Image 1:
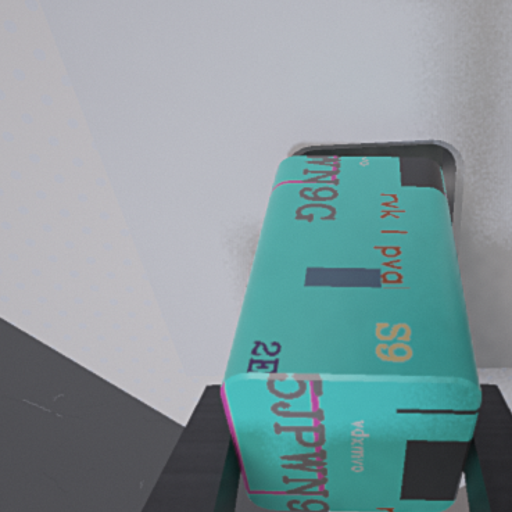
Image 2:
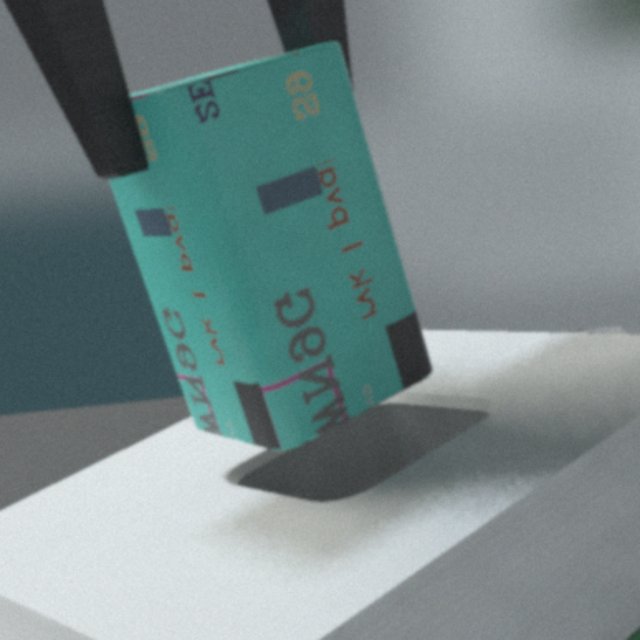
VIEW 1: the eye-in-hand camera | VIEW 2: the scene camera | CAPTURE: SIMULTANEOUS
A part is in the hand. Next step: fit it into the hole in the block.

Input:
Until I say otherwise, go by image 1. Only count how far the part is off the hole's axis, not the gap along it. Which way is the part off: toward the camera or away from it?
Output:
Toward the camera, 5.6 mm.

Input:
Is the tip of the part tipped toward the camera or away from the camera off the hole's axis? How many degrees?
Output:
1 deg toward

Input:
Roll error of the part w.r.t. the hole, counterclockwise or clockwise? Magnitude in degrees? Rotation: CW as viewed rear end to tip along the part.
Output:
4 deg clockwise

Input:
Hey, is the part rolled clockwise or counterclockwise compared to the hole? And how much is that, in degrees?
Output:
4 deg clockwise
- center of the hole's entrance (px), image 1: [375, 225]
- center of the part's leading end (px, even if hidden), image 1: [358, 228]
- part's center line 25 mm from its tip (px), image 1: [356, 289]
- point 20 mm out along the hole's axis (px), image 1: [375, 266]
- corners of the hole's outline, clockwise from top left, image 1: [287, 154], [459, 145], [449, 284], [307, 289]
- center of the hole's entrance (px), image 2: [361, 440]
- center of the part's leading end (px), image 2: [314, 400]
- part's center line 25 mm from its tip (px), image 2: [279, 290]
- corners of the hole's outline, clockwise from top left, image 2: [222, 476], [375, 393], [501, 404], [342, 501]
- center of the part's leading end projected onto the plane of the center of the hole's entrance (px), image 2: [330, 447]
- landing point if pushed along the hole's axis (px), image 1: [359, 207]

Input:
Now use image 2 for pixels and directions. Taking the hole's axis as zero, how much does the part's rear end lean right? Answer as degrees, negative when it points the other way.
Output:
0
